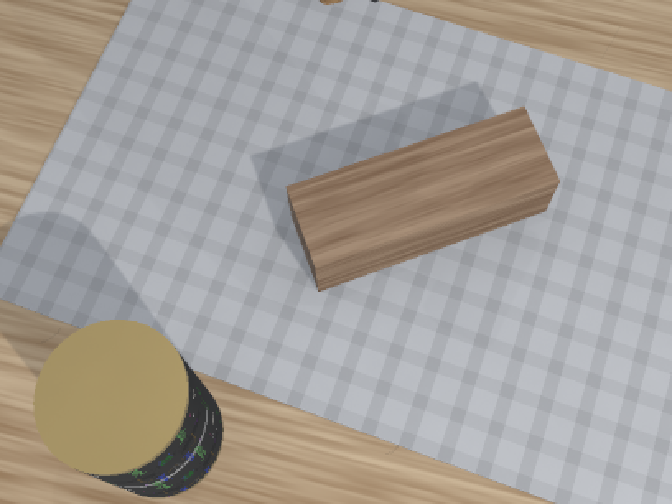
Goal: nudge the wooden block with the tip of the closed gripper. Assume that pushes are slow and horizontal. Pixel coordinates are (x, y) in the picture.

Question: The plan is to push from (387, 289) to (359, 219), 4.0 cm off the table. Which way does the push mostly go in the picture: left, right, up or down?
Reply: up

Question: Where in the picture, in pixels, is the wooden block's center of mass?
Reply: (421, 199)

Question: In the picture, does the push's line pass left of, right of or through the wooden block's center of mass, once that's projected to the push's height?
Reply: Left of it

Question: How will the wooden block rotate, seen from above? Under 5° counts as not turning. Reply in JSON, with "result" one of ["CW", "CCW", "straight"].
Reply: {"result": "CW"}
